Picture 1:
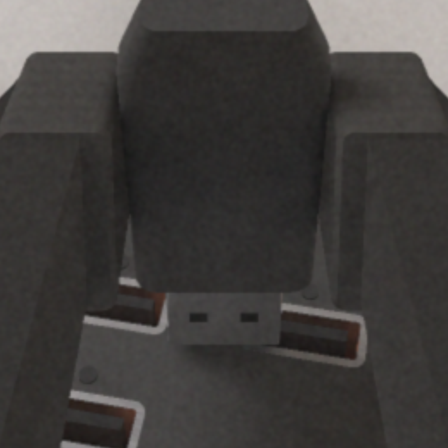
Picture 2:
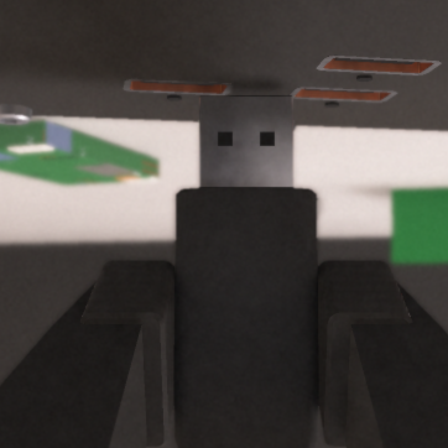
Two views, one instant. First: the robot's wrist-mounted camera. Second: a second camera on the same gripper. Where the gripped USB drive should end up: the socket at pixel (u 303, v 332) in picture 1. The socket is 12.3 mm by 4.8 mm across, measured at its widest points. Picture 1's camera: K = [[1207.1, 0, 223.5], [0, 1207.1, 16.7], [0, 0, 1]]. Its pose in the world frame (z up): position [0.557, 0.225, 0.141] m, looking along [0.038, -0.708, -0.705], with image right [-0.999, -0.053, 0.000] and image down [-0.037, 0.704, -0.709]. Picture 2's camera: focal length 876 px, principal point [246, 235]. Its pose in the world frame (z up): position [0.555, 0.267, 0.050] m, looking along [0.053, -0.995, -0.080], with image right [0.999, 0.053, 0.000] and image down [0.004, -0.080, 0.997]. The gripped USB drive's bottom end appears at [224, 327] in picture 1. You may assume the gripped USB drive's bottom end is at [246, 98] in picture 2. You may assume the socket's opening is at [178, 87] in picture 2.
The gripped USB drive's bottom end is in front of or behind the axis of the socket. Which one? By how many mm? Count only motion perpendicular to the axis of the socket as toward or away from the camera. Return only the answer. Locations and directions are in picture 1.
1 mm in front
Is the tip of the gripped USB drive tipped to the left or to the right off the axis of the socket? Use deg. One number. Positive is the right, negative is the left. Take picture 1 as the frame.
0
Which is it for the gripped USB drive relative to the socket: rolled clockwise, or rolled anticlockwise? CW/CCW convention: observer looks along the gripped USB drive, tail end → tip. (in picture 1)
Anticlockwise
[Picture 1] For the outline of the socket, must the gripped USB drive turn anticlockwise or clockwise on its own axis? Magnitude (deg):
10 deg clockwise
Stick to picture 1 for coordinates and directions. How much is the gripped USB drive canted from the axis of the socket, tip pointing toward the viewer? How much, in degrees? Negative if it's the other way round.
0
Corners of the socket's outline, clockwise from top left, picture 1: [252, 305], [361, 322], [356, 361], [245, 342]
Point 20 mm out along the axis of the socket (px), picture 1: [313, 226]
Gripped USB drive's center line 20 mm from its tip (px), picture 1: [224, 219]
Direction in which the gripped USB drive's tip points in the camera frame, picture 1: [0.00, 0.71, 0.71]
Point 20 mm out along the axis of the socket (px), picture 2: [177, 241]
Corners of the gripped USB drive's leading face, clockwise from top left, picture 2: [198, 94], [293, 94], [291, 102], [200, 102]
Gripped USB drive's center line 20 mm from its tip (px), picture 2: [246, 253]
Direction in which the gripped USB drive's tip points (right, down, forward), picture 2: [0.00, -1.00, 0.08]
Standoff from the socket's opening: 2 mm
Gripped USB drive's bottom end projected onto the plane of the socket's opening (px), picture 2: [246, 86]
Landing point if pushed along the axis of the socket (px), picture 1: [224, 334]
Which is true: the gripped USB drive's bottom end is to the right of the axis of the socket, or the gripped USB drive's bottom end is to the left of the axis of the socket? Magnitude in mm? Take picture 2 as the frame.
9 mm right
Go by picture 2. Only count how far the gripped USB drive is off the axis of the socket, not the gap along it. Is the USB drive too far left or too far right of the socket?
right
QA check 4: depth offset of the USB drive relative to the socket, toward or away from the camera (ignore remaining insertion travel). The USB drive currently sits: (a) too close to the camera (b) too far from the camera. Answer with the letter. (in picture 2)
a
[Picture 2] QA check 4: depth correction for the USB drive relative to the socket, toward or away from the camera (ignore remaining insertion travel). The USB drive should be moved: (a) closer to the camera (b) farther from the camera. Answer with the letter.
b
